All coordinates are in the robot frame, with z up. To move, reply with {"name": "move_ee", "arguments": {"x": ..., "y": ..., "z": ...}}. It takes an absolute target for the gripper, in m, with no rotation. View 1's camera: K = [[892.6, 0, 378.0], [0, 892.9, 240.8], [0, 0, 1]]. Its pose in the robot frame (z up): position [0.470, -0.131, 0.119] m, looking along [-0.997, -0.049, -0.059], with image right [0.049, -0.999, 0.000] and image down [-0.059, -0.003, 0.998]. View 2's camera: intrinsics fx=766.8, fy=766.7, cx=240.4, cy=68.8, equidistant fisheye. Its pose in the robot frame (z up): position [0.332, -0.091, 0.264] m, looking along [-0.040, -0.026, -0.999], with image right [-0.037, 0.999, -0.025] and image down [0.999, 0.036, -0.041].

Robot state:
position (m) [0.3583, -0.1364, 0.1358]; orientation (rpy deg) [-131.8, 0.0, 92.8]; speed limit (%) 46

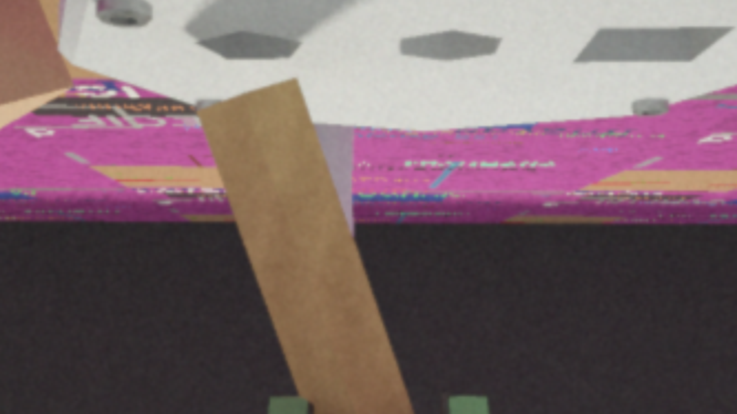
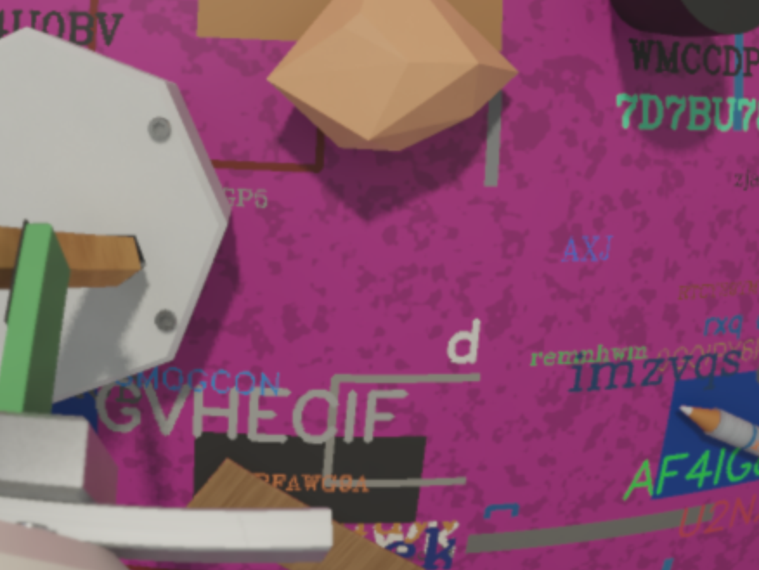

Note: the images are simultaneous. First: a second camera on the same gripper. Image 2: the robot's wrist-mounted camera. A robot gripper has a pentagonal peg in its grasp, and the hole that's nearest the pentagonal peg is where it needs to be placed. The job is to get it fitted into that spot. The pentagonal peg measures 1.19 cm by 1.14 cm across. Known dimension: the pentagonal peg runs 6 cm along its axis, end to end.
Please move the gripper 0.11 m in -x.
{"name": "move_ee", "arguments": {"x": 0.2483, "y": -0.1364, "z": 0.1358}}
